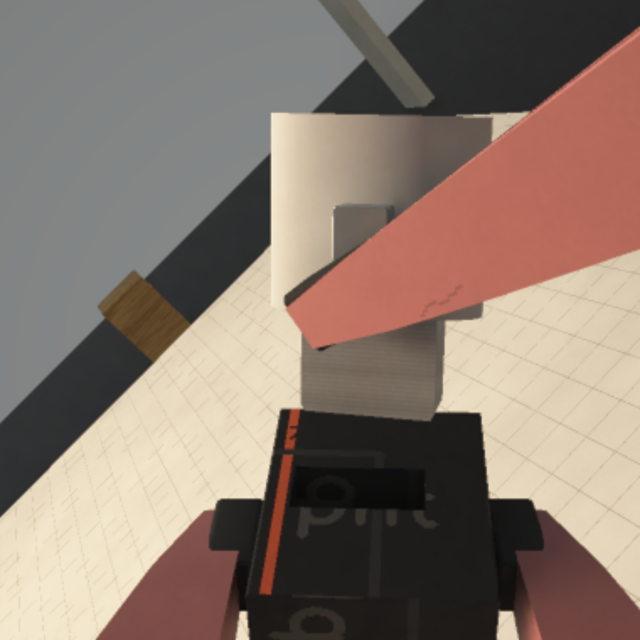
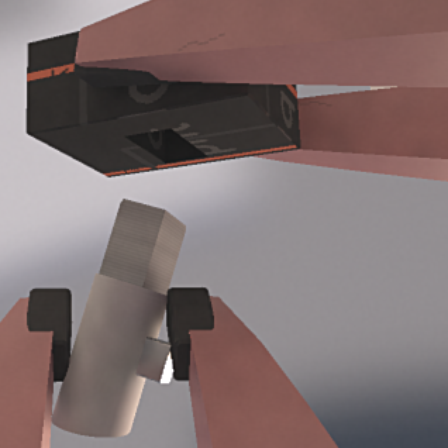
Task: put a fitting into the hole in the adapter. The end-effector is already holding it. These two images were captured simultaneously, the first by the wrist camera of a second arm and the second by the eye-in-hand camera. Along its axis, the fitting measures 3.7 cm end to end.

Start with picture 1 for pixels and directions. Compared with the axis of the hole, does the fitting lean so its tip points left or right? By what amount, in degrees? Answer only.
left, 1.4°

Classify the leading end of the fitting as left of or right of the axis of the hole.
right

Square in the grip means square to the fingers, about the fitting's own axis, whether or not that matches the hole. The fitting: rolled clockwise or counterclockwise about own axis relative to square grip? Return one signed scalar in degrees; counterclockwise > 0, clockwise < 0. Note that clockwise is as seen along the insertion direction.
+18.0

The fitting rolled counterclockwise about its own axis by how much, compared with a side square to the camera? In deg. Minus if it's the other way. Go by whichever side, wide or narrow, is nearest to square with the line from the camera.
-11.7

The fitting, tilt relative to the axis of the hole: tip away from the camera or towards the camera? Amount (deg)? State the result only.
towards, 19.3°

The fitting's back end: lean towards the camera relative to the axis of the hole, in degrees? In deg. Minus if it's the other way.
-19.3

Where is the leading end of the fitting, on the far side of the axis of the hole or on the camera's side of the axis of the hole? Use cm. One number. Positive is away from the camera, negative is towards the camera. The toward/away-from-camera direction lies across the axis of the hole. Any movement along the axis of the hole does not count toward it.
+0.18

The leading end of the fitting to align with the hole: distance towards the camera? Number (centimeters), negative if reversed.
+0.18

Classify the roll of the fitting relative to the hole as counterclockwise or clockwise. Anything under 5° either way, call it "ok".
clockwise
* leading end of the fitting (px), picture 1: (372, 408)
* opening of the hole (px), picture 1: (358, 487)
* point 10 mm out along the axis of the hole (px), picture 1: (358, 428)
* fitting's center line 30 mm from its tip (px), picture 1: (378, 172)
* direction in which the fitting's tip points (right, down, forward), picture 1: [-0.02, 0.97, 0.25]
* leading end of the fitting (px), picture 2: (156, 212)
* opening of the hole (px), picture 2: (168, 147)
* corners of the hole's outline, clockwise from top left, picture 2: (123, 136), (170, 128), (209, 157), (166, 163)
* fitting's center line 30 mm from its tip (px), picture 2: (104, 384)
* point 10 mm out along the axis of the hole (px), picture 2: (169, 202)
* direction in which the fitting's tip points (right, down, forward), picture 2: [0.29, -0.95, 0.11]
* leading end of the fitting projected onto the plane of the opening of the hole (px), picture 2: (154, 146)
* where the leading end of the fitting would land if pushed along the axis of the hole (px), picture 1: (372, 479)

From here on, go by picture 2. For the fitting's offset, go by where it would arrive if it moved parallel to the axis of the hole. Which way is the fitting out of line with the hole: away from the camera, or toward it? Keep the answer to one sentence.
It is out of line toward the camera.

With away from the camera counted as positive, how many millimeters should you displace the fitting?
0.9 mm
